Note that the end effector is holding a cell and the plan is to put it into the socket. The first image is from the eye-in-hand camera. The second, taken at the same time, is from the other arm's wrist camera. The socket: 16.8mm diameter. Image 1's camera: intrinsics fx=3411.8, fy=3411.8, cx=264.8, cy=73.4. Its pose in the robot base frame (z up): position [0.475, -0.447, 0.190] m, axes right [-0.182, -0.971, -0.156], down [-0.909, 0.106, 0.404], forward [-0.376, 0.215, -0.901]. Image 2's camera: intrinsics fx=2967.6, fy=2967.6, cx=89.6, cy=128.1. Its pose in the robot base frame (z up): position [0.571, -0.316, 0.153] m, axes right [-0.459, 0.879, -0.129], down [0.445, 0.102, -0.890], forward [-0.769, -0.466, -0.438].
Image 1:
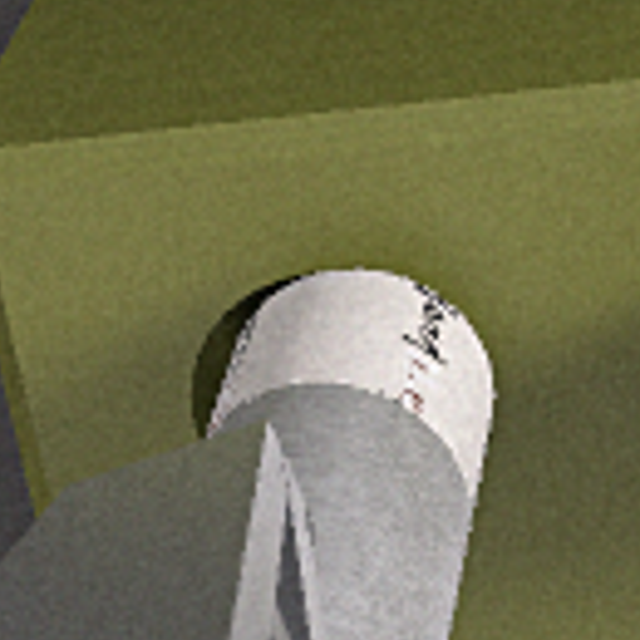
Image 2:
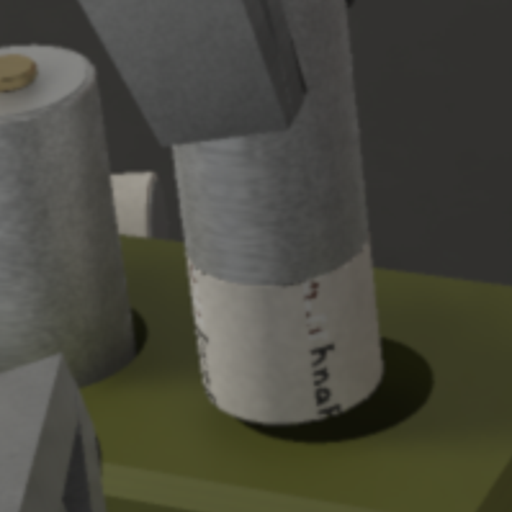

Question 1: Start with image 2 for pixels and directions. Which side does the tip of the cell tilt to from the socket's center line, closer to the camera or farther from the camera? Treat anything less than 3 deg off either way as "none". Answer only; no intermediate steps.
none
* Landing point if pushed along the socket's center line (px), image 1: [367, 366]
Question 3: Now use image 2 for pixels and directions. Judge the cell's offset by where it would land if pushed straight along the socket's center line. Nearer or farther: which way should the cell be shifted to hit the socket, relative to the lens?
Farther
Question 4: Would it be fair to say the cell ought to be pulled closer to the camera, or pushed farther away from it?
pushed
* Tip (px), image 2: [293, 378]
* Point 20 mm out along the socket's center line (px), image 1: [285, 605]
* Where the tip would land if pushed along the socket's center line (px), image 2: [295, 398]
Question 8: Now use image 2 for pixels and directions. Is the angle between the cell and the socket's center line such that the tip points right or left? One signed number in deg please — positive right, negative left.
0
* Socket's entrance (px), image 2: [329, 386]
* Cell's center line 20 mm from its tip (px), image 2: [267, 157]
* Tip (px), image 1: [363, 383]
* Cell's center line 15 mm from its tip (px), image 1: [324, 528]
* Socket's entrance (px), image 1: [340, 408]
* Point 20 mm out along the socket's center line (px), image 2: [305, 167]
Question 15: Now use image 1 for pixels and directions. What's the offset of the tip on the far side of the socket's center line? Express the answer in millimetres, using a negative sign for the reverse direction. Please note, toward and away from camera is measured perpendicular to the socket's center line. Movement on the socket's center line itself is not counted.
-3.0
